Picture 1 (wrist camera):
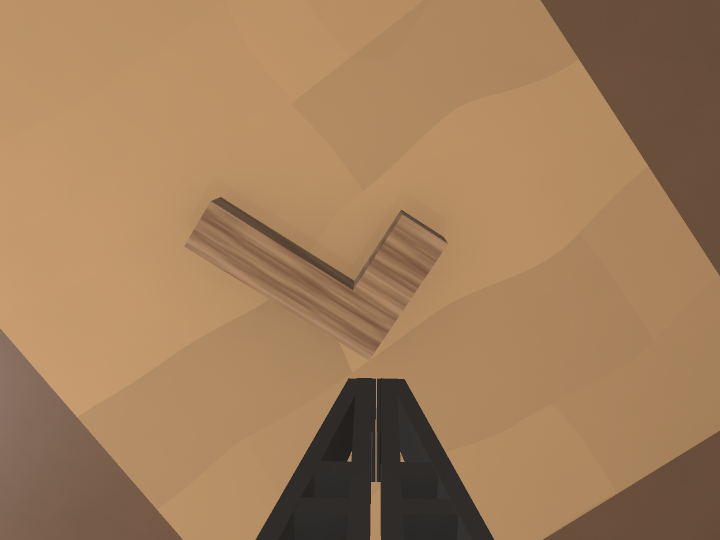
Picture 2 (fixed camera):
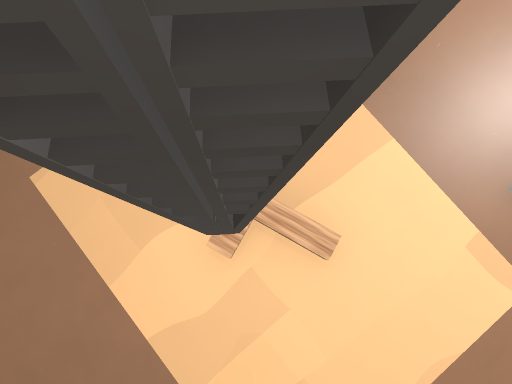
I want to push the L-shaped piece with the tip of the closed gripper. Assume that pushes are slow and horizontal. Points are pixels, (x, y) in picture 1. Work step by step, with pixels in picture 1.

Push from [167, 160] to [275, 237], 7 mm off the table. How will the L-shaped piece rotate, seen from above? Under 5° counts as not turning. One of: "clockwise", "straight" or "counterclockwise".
Center of mass: [324, 273]
The line of the push goes through the center of mass.
That leaves almost no lever to turn it.
Answer: straight
